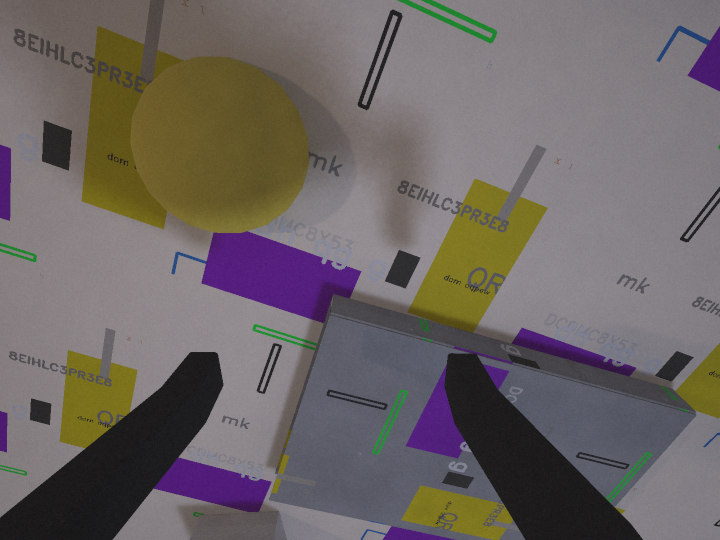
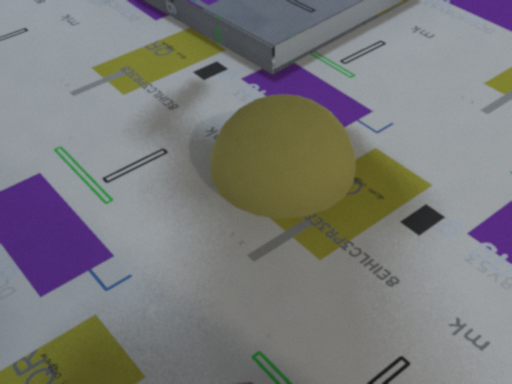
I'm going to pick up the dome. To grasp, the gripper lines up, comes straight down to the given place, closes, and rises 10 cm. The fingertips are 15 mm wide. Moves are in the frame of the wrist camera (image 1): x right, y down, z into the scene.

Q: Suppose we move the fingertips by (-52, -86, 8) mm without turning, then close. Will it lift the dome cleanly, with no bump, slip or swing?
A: No

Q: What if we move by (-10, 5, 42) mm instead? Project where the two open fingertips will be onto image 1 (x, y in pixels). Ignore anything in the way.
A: (231, 357) and (404, 358)

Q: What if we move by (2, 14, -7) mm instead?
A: (217, 417) and (455, 419)
